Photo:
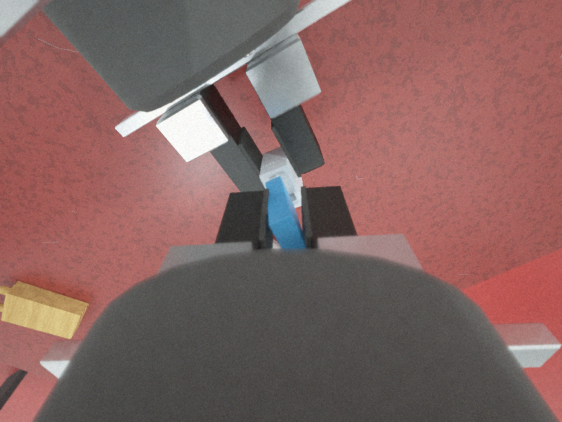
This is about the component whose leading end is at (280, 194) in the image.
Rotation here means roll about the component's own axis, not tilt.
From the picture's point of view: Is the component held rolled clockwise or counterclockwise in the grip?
Counterclockwise
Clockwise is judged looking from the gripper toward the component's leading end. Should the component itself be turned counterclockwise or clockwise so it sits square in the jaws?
Clockwise
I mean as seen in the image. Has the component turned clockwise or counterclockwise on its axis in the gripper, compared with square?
Counterclockwise
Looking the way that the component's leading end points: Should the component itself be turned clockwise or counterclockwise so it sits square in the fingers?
Clockwise
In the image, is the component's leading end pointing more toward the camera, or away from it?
Away
